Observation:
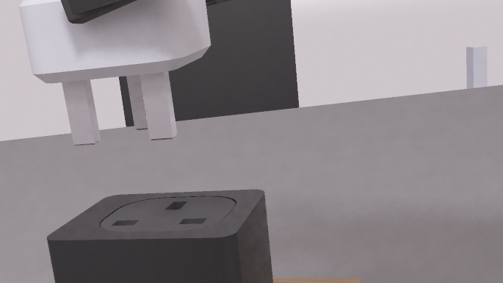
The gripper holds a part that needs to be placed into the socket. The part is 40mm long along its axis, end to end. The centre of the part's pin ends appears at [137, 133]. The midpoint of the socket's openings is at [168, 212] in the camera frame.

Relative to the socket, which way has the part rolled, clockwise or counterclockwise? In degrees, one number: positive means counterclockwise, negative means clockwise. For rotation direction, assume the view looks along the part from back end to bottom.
1
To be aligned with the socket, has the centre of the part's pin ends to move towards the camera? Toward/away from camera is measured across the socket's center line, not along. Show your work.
Bottom at [137, 133], socket at [168, 212]
Gap along the axis ≈ 29.0 mm
Pushed straight in, it lands at [151, 230]
Its miss has a component of 15.6 px towards the camera
Scale that way ≈ 0.94 px/mm
Offset = 15.6 / 0.94 = 16.6 mm
Final answer: No
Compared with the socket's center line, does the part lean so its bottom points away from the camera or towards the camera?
Away
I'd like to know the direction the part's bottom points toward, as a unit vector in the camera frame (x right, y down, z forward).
[0.13, 0.95, 0.29]
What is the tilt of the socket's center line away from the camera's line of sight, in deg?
74°
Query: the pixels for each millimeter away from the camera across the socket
0.9
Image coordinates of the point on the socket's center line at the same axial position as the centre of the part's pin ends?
[156, 122]
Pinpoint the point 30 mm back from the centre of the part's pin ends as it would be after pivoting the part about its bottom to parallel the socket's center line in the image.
[121, 23]
